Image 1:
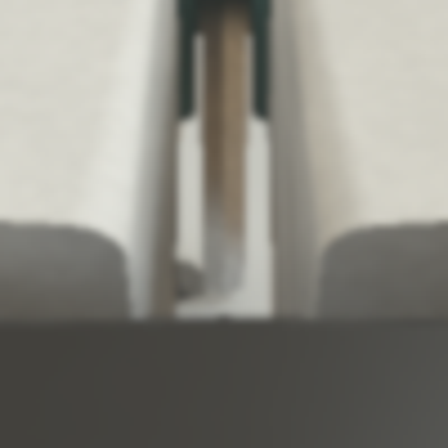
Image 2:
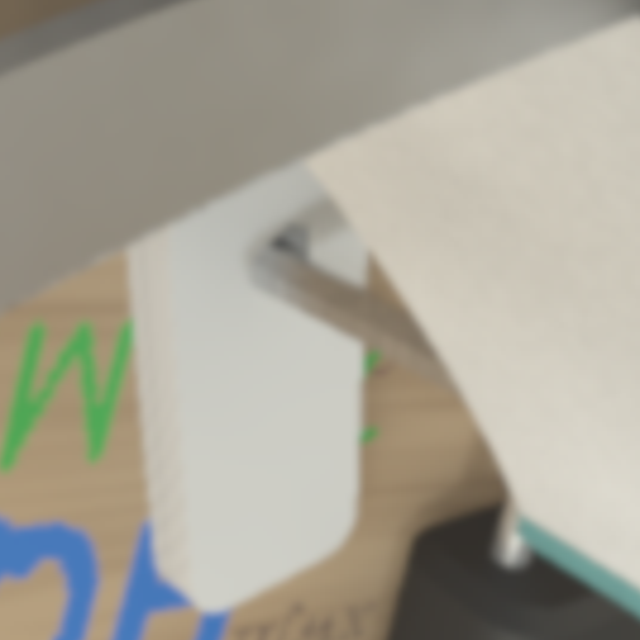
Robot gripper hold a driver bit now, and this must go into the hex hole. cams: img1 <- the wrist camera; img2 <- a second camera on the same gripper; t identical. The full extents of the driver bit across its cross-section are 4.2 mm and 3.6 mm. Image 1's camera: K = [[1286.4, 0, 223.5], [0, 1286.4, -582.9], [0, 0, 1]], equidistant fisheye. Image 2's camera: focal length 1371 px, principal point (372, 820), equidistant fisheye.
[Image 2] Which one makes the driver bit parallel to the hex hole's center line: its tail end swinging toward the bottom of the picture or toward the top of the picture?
down
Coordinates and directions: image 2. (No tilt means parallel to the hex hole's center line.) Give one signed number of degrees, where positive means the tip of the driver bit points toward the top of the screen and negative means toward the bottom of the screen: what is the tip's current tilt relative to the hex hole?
-4
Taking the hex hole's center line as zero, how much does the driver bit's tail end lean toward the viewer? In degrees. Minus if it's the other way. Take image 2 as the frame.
-5
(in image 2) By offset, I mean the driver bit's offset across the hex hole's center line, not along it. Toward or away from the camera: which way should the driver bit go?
Away from the camera
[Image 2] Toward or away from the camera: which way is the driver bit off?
Toward the camera
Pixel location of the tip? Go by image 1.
(223, 279)
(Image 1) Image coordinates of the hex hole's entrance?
(181, 280)
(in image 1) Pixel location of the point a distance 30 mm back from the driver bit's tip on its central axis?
(223, 52)
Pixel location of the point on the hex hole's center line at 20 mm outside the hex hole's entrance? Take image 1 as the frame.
(202, 144)
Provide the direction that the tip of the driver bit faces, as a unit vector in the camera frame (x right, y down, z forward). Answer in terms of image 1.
[0.00, 0.96, 0.28]
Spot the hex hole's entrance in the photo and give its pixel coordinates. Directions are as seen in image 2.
(290, 249)
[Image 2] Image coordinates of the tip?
(265, 265)
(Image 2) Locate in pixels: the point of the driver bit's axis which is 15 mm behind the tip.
(400, 335)
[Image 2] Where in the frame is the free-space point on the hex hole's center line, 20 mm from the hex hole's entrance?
(453, 350)
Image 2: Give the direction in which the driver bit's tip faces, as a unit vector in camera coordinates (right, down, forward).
[-0.73, -0.57, 0.39]
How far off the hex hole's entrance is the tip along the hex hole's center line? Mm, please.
1 mm
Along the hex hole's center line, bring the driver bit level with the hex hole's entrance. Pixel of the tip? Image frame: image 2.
(255, 259)
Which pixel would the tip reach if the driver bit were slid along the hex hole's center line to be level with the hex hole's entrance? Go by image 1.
(222, 287)
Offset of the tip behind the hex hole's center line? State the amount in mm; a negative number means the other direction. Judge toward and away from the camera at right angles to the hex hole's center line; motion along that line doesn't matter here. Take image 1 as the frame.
0
